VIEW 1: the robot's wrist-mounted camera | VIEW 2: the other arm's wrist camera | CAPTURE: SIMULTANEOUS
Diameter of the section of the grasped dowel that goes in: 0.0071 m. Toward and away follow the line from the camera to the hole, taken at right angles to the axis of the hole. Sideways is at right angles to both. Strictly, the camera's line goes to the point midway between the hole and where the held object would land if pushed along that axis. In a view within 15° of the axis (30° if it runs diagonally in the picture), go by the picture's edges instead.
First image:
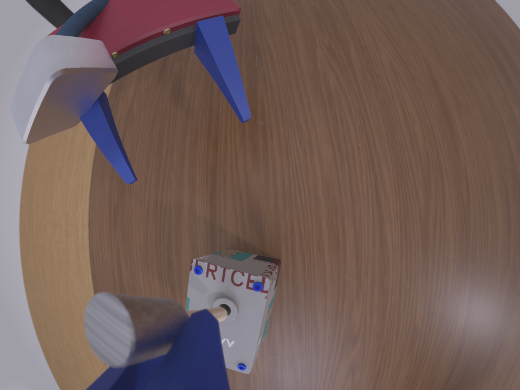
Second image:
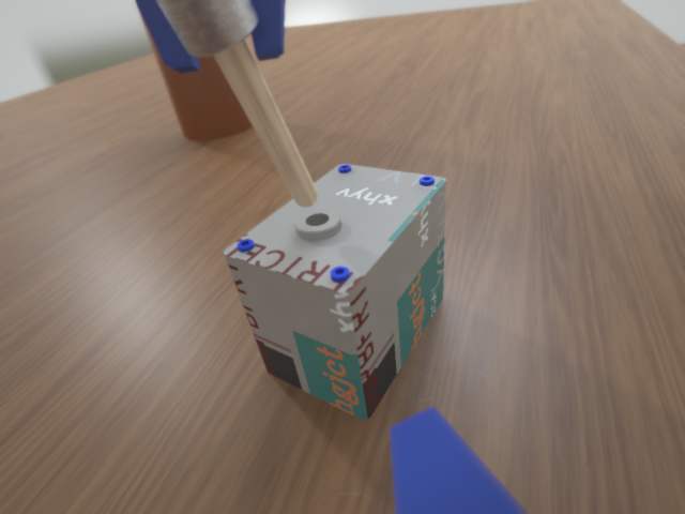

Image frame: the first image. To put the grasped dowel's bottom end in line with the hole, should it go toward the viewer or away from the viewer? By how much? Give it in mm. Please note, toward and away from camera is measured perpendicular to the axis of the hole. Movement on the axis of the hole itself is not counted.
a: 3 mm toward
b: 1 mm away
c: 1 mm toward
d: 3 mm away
b
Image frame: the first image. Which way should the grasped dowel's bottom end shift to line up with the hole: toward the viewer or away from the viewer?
away
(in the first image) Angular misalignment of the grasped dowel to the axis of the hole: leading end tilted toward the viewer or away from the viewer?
away
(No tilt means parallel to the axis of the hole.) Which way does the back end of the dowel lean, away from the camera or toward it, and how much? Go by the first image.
Toward the camera, 17 degrees.
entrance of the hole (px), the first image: [224, 309]
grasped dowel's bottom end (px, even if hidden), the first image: [222, 313]
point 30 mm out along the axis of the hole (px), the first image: [197, 336]
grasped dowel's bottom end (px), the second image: [309, 203]
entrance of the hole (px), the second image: [317, 219]
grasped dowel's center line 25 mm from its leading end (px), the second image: [273, 133]
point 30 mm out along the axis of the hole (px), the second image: [298, 118]
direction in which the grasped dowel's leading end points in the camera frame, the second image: [0.29, 0.57, 0.77]
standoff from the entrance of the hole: 6 mm
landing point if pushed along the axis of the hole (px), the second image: [313, 220]
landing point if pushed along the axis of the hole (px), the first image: [226, 309]
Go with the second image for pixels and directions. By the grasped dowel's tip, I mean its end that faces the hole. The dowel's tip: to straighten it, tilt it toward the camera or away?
Toward, by 15°.
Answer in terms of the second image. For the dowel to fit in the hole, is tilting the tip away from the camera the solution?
No
